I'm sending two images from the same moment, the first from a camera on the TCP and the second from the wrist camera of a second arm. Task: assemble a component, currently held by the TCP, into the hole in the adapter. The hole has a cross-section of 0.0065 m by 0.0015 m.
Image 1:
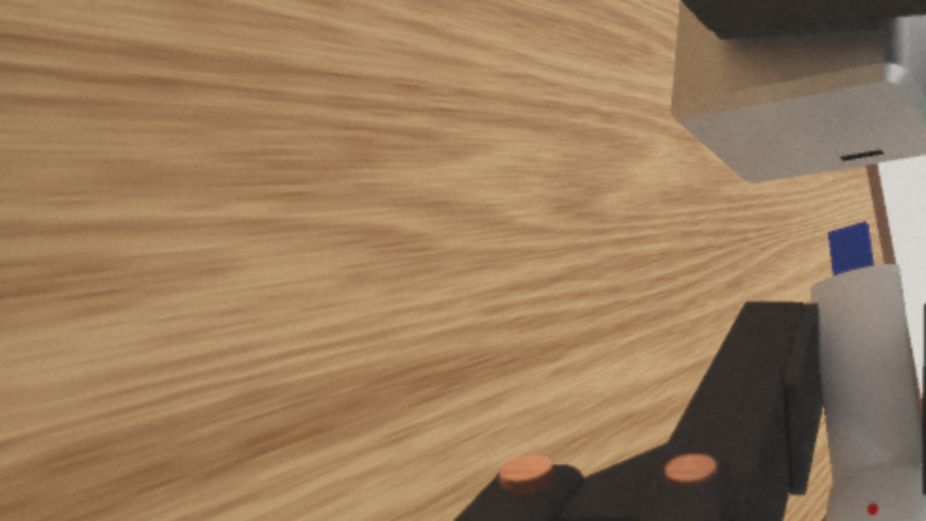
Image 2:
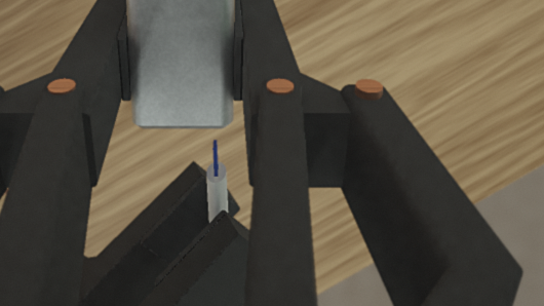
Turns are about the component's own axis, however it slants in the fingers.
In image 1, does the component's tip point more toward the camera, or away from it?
away
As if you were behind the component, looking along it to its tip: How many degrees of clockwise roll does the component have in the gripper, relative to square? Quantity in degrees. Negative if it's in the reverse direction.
-21
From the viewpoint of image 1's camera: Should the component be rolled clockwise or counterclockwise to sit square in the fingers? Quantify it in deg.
clockwise, 21°
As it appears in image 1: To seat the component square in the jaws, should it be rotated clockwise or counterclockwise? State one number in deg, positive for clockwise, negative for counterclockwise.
+21
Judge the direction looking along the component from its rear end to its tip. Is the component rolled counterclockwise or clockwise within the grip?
counterclockwise
